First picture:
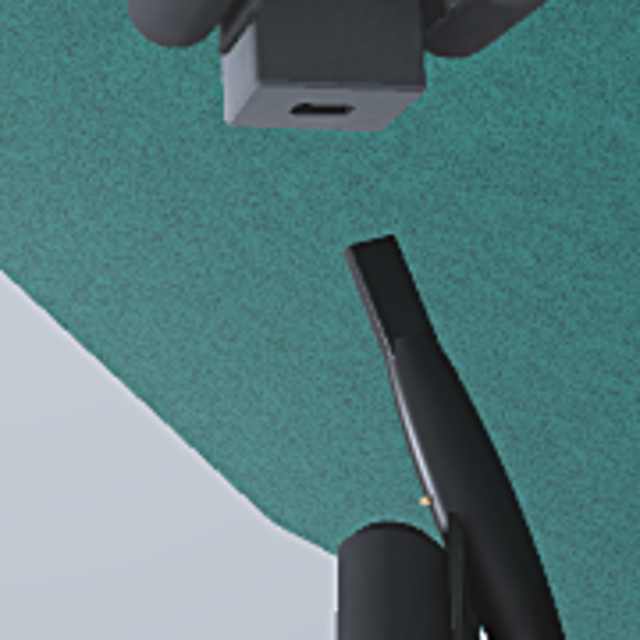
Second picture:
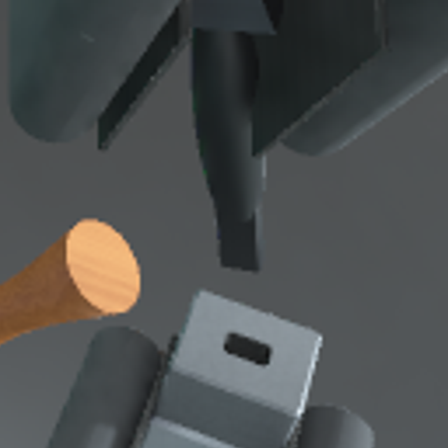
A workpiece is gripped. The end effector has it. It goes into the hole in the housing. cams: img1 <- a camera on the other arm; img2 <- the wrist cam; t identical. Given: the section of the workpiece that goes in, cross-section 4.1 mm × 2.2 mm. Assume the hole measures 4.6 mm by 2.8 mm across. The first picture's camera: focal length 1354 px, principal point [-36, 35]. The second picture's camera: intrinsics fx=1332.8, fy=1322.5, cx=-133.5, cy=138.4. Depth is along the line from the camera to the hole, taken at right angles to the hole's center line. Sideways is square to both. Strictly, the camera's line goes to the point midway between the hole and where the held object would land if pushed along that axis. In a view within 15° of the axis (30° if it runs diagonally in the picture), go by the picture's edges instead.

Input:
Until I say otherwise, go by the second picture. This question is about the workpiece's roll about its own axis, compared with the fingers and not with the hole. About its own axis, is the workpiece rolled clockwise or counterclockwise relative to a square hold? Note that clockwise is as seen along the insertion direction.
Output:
Clockwise
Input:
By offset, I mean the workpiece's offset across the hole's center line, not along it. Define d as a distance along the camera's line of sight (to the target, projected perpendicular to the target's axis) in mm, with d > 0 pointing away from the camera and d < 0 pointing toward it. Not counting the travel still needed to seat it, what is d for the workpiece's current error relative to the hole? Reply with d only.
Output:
1.5
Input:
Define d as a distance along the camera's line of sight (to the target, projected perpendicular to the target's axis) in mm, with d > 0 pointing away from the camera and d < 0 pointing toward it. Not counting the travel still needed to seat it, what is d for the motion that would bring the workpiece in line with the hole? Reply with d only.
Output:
-1.5
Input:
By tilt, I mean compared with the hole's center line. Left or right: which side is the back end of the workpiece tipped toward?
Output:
Left
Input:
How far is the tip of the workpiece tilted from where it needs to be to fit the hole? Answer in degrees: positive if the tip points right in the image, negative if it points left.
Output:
+16.1°
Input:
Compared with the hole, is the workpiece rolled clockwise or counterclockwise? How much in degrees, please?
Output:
Hard to tell from this view: somewhere between 24.0 degrees clockwise and 4.0 degrees counterclockwise. A closer look or another angle would help.
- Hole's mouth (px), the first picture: [321, 110]
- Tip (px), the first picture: [368, 242]
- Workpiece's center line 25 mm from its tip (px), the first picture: [498, 565]
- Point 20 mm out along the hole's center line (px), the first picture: [336, 360]
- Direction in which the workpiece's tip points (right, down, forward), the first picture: [-0.25, -0.87, 0.42]
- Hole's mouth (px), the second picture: [247, 348]
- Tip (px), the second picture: [242, 262]
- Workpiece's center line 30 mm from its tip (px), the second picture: [222, 38]
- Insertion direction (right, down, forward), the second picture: [-0.06, 0.71, 0.70]
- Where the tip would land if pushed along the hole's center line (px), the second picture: [217, 324]
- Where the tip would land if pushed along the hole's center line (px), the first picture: [359, 117]
